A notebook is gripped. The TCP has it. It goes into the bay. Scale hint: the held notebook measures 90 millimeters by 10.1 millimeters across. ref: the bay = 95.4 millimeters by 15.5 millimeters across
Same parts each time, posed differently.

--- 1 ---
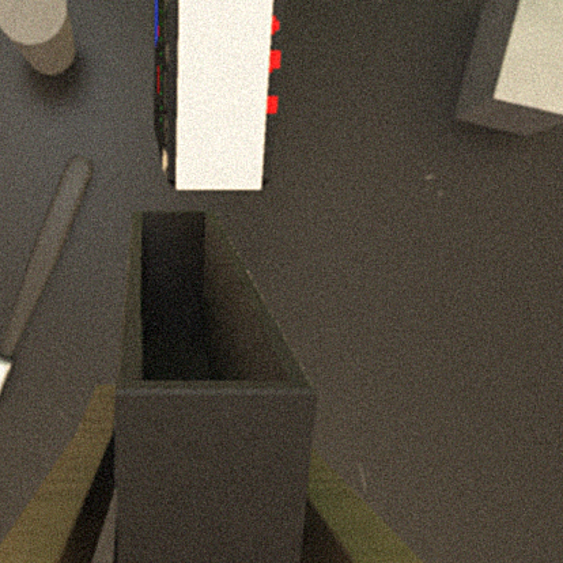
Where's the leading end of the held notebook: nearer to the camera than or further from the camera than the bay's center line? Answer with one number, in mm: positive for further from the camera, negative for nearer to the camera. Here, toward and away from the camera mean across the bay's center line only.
0

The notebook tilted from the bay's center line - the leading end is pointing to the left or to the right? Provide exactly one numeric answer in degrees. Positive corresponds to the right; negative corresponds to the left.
0

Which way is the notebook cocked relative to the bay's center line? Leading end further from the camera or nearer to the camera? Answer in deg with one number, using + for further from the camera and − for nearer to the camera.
0

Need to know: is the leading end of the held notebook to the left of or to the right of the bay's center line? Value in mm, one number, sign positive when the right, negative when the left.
0
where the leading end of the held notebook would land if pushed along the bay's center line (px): [185, 262]

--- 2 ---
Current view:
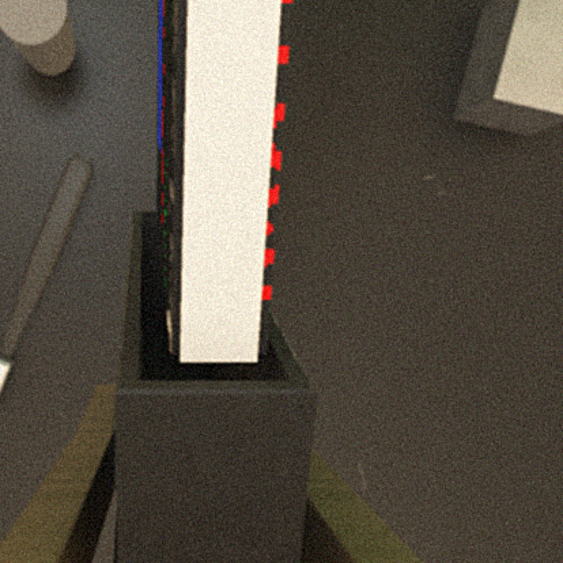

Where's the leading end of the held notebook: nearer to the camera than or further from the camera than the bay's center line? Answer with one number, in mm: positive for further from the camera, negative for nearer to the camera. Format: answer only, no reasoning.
0

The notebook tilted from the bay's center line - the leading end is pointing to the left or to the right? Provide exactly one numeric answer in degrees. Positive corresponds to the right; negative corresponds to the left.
0

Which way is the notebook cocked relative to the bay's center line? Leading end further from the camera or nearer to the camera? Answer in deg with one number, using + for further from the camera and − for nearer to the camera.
0

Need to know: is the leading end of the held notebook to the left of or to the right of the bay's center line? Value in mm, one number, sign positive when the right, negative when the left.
1
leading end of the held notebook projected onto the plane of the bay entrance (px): [190, 262]
